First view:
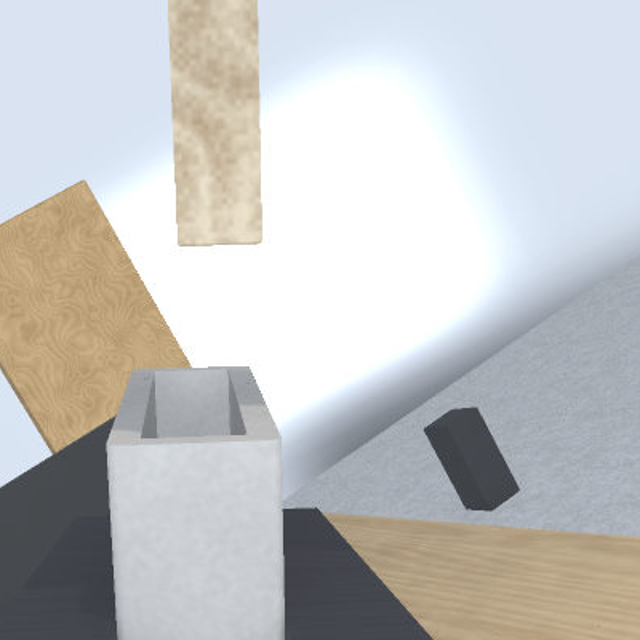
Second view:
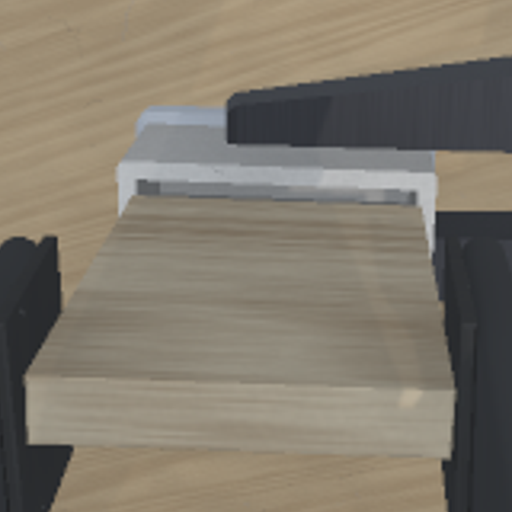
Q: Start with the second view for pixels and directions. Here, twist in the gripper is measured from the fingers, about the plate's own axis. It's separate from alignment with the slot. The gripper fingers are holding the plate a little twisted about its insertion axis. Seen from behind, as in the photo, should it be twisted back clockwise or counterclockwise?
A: Counterclockwise
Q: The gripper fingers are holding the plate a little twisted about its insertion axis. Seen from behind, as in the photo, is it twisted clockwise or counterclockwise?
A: Clockwise
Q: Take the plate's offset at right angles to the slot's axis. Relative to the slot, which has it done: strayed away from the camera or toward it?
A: toward
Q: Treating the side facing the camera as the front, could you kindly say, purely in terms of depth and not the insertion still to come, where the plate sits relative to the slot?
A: In front of it
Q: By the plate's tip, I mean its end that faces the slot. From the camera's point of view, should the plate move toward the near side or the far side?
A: Toward the far side.
